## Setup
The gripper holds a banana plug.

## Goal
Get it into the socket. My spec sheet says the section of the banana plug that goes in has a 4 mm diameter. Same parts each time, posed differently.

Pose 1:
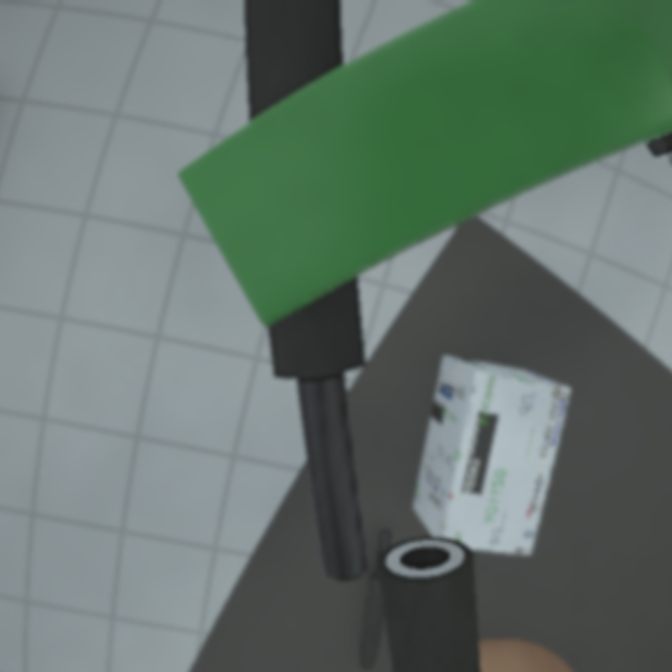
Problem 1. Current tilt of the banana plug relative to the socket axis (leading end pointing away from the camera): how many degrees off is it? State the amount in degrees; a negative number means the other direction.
-2

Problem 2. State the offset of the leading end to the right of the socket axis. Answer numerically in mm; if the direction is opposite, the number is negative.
-7

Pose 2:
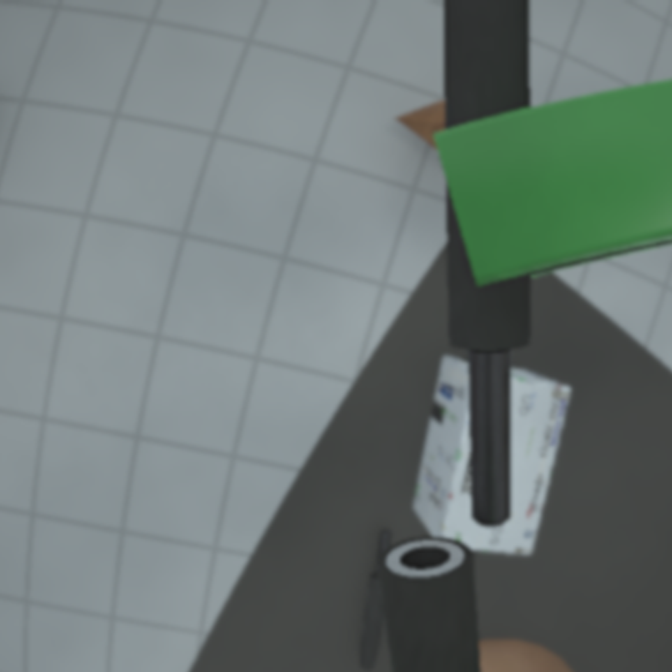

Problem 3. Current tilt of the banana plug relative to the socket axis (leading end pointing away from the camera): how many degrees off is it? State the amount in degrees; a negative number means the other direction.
0

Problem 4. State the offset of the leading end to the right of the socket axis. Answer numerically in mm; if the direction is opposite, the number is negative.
7

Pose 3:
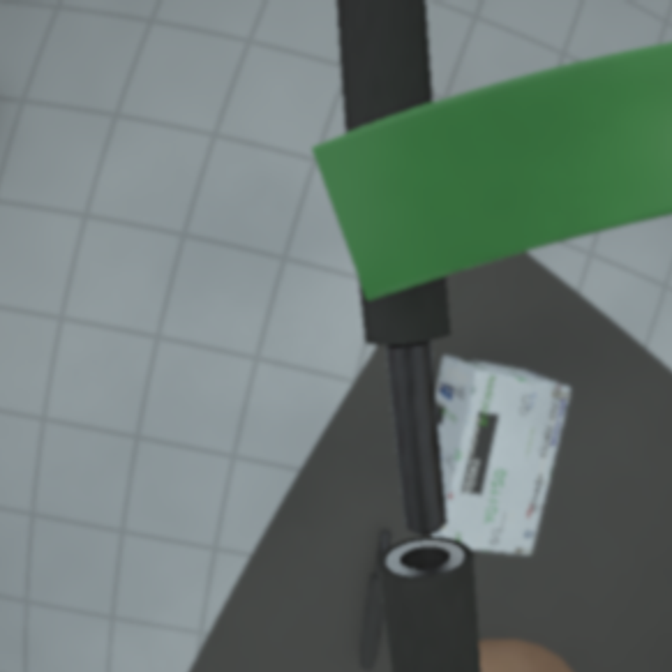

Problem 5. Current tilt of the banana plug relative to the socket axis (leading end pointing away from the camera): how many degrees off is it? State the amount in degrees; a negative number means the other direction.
-2

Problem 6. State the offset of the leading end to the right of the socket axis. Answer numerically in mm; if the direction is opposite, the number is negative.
0

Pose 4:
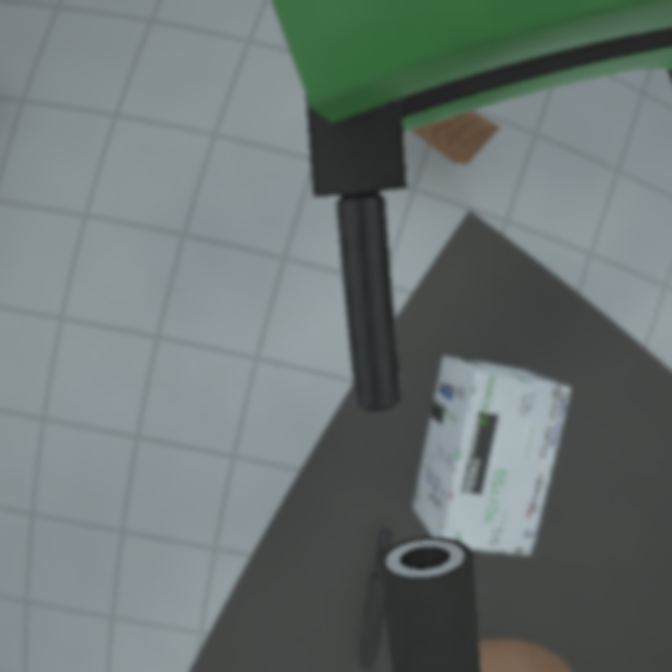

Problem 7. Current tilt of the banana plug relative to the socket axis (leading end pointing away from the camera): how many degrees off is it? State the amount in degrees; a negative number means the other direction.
1

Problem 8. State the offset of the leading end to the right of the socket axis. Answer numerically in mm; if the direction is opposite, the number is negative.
-3

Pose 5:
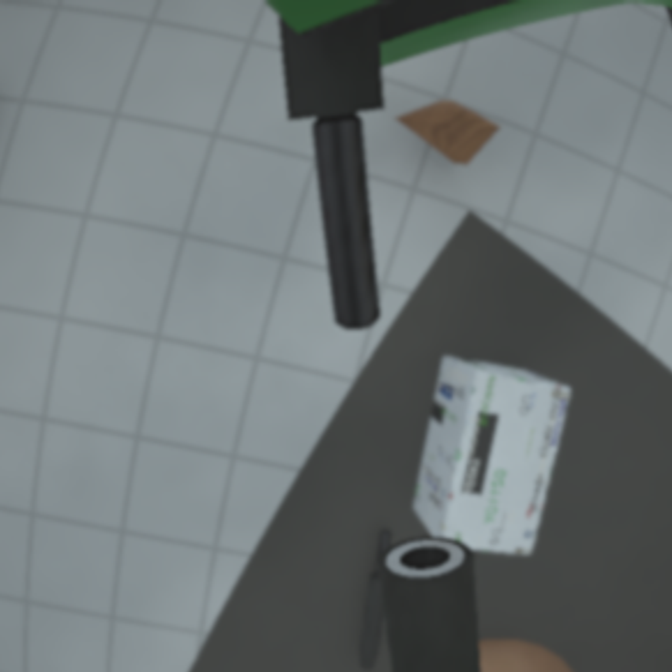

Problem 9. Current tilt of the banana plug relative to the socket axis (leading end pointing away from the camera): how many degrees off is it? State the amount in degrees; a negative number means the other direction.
11

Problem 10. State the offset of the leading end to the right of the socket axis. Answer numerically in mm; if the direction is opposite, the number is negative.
-4

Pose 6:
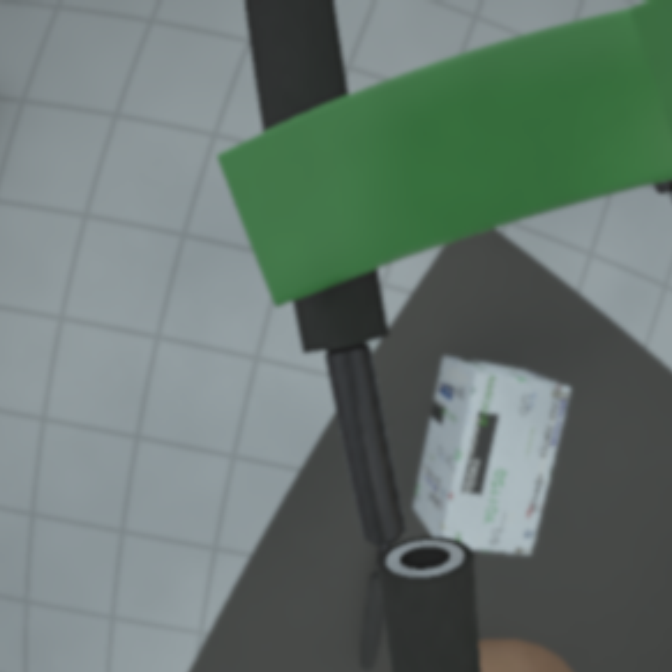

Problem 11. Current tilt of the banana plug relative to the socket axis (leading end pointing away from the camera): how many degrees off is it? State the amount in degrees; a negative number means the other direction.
-4

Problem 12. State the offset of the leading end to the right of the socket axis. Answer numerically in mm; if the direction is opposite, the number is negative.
-3

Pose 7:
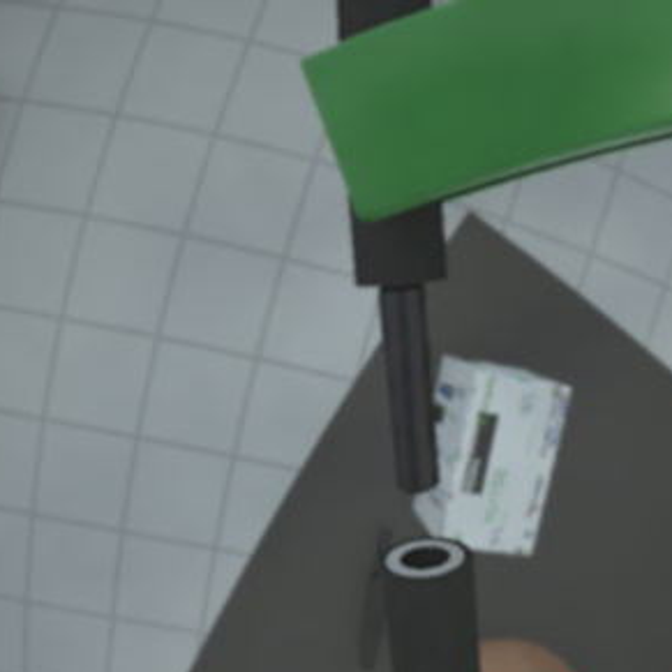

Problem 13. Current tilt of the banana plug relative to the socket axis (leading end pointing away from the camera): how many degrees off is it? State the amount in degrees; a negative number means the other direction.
0

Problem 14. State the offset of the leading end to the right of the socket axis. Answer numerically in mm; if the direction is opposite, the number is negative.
0

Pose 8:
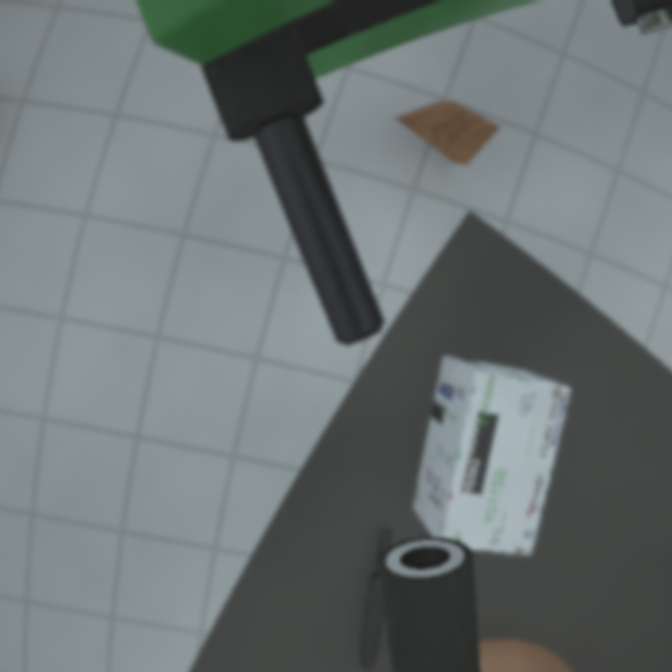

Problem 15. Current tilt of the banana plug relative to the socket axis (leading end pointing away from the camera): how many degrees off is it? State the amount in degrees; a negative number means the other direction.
-3

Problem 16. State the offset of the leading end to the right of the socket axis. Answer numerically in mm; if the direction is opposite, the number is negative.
-3
